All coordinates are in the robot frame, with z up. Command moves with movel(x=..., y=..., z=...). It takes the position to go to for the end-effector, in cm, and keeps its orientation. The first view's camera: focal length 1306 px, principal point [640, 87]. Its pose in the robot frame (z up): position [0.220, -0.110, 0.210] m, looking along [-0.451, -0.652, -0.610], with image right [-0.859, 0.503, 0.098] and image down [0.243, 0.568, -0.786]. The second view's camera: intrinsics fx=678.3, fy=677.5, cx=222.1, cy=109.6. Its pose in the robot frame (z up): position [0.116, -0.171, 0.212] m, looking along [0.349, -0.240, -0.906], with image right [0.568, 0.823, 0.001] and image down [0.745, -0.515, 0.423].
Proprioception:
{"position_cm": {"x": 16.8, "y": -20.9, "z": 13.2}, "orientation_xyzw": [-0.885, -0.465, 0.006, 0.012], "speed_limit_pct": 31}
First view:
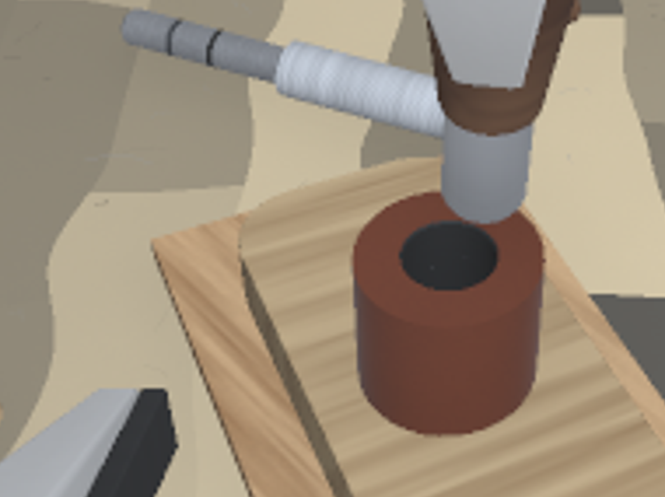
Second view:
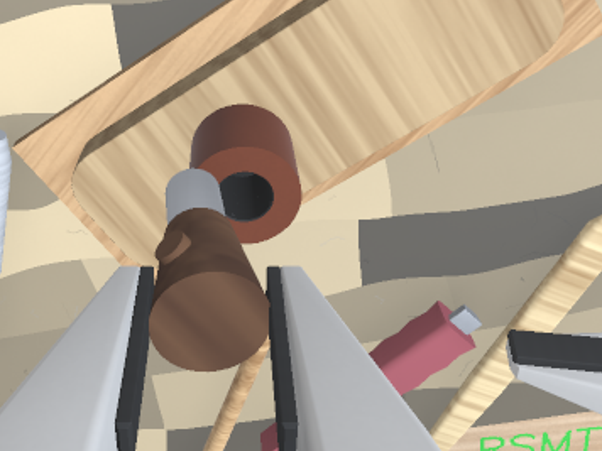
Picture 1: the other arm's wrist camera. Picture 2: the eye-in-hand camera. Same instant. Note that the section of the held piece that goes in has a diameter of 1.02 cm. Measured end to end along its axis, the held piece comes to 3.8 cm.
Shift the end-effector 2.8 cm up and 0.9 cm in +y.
movel(x=16.8, y=-20.0, z=16.0)

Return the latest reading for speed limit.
31%
